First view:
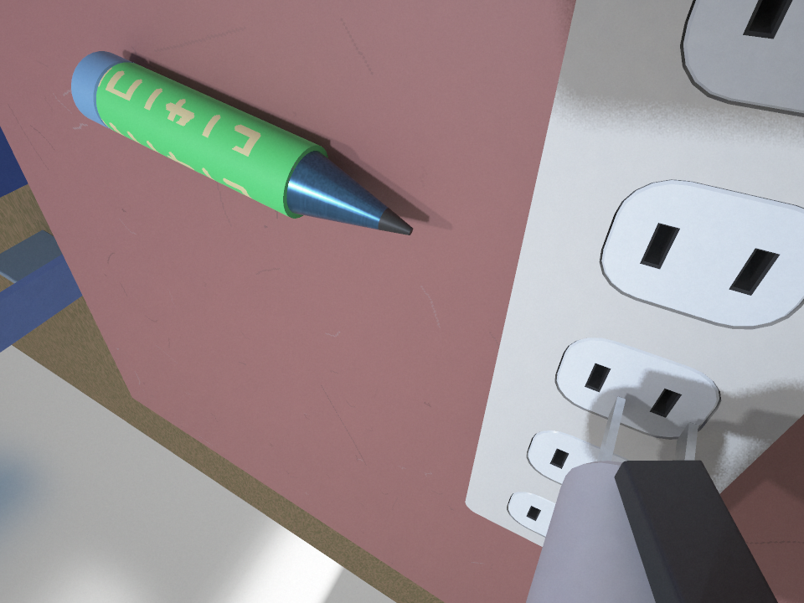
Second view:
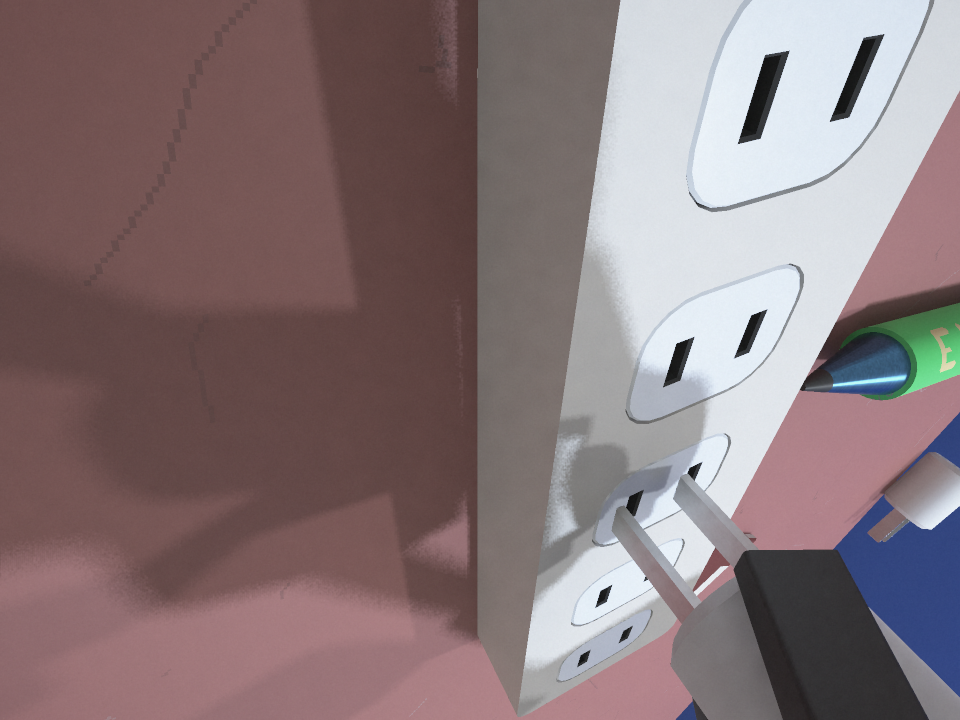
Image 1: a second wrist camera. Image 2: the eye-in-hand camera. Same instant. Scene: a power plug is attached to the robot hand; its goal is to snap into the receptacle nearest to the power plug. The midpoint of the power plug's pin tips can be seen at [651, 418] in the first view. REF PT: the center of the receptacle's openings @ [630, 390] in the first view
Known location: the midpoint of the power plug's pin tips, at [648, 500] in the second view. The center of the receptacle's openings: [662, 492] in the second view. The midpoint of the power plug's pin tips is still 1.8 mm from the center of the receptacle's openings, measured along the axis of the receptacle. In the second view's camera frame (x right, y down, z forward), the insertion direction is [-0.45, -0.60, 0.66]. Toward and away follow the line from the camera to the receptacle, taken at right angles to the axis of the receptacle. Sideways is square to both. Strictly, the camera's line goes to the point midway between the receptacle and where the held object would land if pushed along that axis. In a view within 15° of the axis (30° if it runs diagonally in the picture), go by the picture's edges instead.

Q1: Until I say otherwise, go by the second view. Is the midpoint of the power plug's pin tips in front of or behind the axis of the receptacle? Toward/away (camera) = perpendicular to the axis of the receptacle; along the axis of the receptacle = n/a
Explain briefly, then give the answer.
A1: The second view: tip at [648, 500], receptacle at [662, 492]
The first view: tip at [651, 418], receptacle at [630, 390]
Let g be the gap along the axis, d the offset away from the second view's camera, and s the offset to the right in the second view
s ≈ -2.7 mm
In the second view it looks -0.3 mm out along the axis: 0.94 g + 0.35 d = -0.3
In the first view it looks 4.1 mm out along the axis: 0.75 g - 0.61 d + 0.25 s = 4.1
Solving: g = 1.8 mm, d = -5.6 mm
Answer: In front
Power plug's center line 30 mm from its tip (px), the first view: [624, 567]
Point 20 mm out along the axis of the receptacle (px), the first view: [610, 477]
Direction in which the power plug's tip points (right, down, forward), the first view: [0.47, -0.62, 0.63]
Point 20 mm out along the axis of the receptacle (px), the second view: [750, 592]
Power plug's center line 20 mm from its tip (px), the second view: [739, 609]
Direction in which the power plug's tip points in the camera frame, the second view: [-0.45, -0.60, 0.66]
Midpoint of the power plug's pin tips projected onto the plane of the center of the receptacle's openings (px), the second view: [641, 492]
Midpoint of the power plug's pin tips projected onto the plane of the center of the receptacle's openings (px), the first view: [652, 411]
